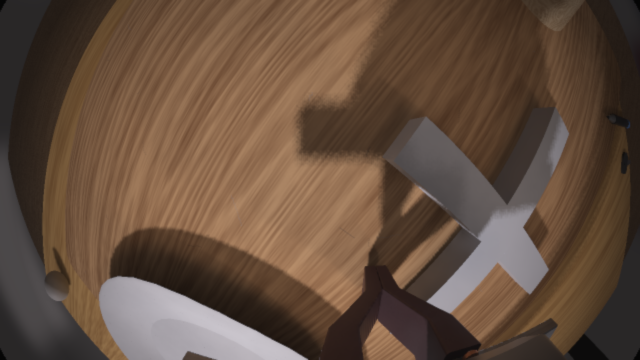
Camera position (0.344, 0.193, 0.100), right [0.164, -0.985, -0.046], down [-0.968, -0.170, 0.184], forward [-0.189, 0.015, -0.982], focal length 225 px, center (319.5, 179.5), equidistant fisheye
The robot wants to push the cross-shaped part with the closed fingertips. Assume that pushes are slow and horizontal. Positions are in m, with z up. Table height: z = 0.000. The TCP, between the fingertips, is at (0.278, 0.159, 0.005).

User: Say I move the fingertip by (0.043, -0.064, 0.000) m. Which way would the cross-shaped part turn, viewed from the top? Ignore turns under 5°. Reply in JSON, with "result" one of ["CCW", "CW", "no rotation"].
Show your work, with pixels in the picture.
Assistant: The push goes from (373, 282) to (496, 218).
In the picture, it goes mostly right.
The center of mass is at (493, 227). Projected to the push's height, it's at (488, 224).
The push's line passes through the center of mass.
Pushing right, through the center of mass, slides it with almost no turn.
Answer: {"result": "no rotation"}
